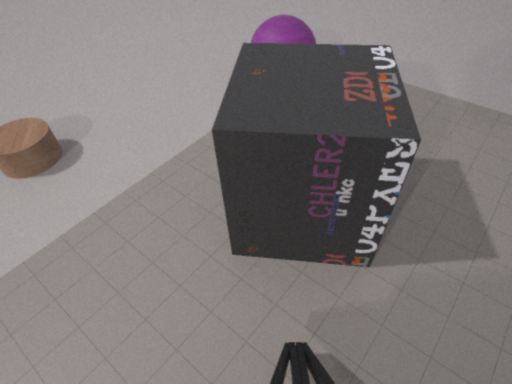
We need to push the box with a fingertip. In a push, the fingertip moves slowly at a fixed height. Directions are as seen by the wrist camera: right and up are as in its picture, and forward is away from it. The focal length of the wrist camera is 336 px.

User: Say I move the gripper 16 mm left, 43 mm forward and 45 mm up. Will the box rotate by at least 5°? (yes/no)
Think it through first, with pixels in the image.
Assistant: The push goes from (295, 347) to (254, 219).
In the image, it goes mostly up.
The center of mass is at (306, 156). Projected to the push's height, it's at (303, 192).
The push's line passes left of the center of mass.
Pushing up, left of the center of mass, turns it clockwise.
Answer: yes
